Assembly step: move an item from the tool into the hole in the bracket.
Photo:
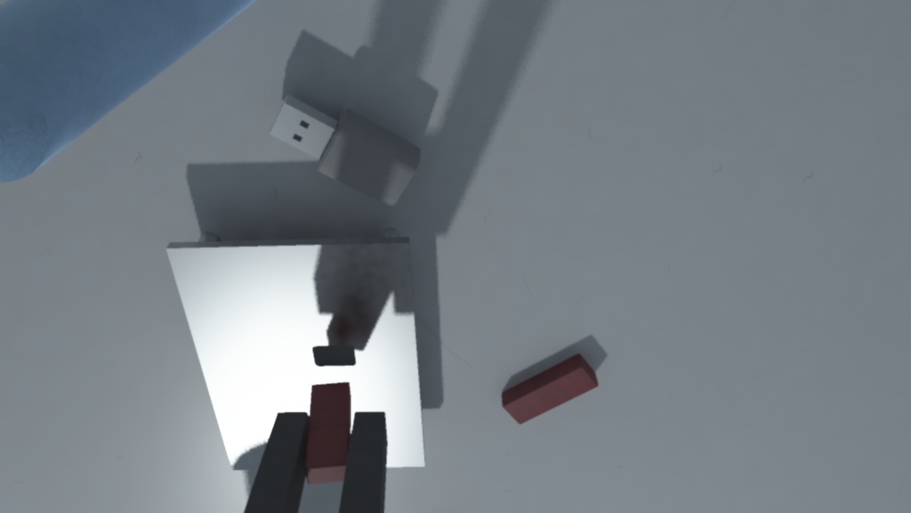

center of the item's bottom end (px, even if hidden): [331, 390]
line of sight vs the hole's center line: 42°
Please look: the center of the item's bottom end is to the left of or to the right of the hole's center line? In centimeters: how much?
0.11 cm right
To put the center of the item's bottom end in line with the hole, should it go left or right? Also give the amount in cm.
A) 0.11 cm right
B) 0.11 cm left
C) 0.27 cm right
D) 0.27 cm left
B
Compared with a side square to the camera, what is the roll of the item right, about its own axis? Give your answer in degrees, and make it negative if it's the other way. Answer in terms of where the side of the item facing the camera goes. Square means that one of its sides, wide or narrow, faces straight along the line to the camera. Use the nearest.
-7
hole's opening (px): [334, 356]
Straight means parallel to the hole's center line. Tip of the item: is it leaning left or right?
Left.
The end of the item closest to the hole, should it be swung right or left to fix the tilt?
It should be swung right.
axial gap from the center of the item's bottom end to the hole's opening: 0.76 cm
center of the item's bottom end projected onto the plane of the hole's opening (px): [335, 369]
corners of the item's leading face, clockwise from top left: [313, 384], [348, 381], [349, 395], [315, 398]
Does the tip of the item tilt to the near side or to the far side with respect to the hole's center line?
far side
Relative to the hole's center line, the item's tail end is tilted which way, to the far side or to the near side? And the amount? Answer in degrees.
2° to the near side
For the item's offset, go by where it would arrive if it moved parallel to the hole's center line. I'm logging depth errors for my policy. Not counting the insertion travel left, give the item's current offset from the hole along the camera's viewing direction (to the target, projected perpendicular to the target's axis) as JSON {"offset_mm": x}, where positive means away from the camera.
{"offset_mm": 4.4}
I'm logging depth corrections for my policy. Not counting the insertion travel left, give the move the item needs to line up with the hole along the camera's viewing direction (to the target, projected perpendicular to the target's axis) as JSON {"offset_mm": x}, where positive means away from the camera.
{"offset_mm": -4.4}
